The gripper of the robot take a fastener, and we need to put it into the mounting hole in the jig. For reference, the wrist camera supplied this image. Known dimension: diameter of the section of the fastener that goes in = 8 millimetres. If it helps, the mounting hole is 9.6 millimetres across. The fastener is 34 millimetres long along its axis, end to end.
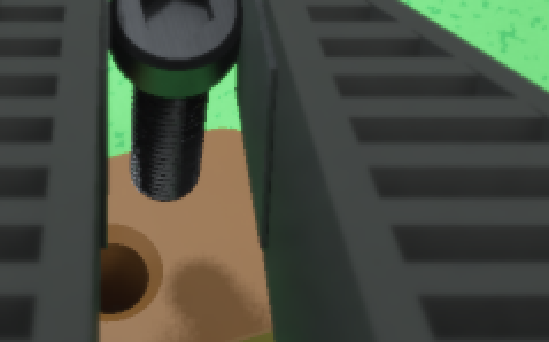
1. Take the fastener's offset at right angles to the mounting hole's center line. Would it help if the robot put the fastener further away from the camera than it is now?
No

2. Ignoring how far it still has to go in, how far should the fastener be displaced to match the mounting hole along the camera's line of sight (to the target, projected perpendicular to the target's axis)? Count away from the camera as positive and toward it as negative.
-2.2 mm

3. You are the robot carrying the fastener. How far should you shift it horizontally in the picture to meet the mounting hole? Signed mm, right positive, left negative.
-7.3 mm

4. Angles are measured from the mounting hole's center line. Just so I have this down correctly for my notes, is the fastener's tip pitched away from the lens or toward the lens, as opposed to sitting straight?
Away

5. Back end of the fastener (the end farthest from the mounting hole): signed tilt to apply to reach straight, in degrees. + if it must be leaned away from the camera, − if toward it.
5°

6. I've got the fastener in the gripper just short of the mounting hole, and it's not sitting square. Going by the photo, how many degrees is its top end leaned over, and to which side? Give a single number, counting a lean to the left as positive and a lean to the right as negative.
-2°
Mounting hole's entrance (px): (109, 271)
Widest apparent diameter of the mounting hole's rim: 79 px
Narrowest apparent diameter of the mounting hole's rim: 71 px
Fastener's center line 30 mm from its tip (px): (174, 32)
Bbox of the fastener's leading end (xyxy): [130, 140, 199, 202]
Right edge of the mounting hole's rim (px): (148, 269)
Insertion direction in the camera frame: [0.04, 0.58, 0.81]
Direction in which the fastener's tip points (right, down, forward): [0.00, 0.52, 0.86]
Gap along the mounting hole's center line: 19.6 mm
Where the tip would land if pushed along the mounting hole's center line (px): (167, 251)
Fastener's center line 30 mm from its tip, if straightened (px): (159, 11)
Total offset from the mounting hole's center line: 7.6 mm
